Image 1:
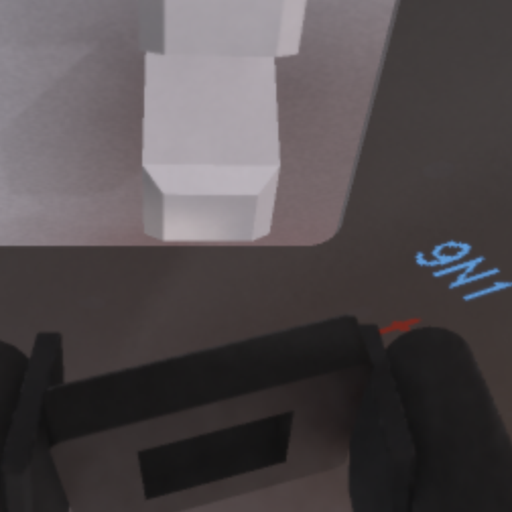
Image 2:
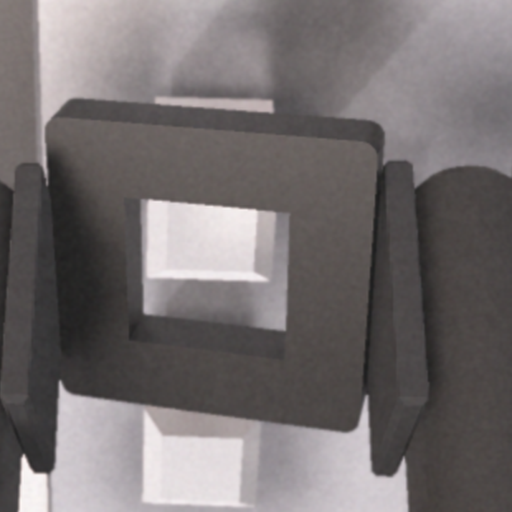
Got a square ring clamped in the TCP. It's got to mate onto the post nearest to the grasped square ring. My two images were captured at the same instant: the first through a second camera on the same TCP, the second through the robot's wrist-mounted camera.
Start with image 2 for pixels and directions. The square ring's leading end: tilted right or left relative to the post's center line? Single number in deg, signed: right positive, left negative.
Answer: 13

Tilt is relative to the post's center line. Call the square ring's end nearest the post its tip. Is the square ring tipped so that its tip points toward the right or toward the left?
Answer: Its tip points toward the right.

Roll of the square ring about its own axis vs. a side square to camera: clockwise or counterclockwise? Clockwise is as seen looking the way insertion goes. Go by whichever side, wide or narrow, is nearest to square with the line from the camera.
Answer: Counterclockwise

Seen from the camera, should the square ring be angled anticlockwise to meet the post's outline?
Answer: No

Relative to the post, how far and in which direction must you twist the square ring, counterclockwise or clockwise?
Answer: Twist it 2° clockwise.

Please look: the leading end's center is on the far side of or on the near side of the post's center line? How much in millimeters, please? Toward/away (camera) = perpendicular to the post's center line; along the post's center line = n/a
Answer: 5.8 mm to the near side

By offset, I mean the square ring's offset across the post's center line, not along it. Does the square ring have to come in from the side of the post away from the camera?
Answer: No
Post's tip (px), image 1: (209, 218)
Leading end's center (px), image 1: (204, 407)
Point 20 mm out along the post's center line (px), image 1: (211, 432)
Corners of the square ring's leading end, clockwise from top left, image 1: (38, 388), (357, 309), (330, 421), (73, 490)
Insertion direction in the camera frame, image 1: [-0.06, -0.81, 0.58]
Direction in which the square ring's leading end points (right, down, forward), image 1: [-0.29, -0.79, 0.54]
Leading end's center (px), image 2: (218, 254)
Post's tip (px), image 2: (211, 232)
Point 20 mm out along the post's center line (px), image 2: (211, 342)
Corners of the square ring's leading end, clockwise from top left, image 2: (62, 95), (386, 119), (366, 404), (78, 366)
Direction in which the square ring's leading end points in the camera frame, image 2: [0.29, -0.48, 0.83]
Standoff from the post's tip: 15.6 mm
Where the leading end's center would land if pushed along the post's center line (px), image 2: (217, 175)
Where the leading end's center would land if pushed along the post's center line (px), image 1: (203, 249)

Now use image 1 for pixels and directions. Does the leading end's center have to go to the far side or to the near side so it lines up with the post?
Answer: Near side

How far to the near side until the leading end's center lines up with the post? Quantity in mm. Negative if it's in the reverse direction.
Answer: 5.8
